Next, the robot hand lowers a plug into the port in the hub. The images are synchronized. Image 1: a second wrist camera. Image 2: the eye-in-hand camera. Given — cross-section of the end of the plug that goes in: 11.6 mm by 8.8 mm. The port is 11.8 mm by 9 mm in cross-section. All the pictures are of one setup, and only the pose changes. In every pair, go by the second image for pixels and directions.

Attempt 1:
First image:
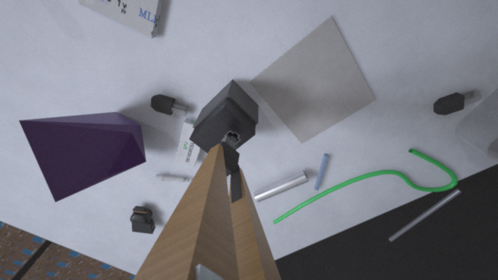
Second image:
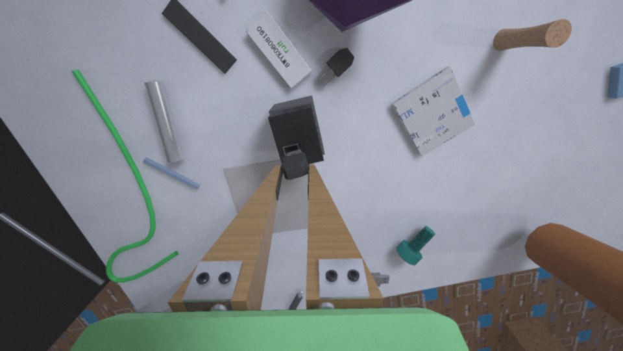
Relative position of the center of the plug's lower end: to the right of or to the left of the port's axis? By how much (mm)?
right, 3.4 mm

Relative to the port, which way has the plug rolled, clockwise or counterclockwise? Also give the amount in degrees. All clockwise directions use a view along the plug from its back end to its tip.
counterclockwise, 2 degrees

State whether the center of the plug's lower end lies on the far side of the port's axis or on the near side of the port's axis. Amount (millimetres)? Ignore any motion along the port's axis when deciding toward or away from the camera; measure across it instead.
far side, 0.4 mm

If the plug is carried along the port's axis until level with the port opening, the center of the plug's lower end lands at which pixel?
(295, 150)

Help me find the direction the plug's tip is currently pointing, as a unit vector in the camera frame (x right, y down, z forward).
[-0.08, -0.40, 0.91]

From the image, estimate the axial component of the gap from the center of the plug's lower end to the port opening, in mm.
10.2 mm

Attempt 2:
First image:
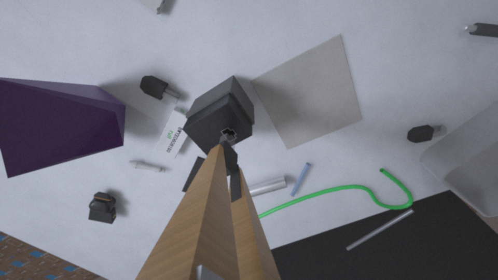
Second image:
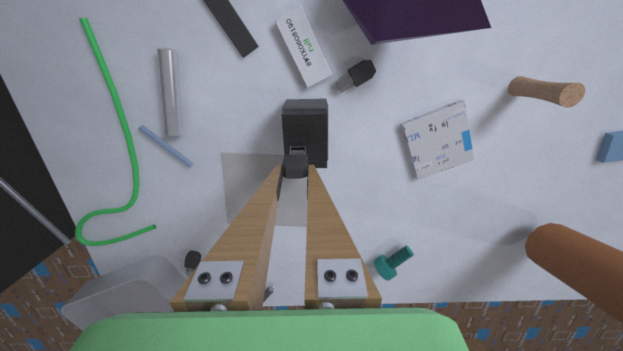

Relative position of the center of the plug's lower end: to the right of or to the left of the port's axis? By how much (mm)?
0.0 mm

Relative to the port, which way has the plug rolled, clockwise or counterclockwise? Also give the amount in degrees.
0 degrees

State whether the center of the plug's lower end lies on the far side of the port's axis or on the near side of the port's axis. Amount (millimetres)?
0.0 mm

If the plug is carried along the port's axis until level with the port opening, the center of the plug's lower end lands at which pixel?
(297, 150)

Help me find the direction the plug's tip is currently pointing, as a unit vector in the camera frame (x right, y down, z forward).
[-0.01, -0.42, 0.91]

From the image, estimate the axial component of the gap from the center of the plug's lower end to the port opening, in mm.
7.4 mm
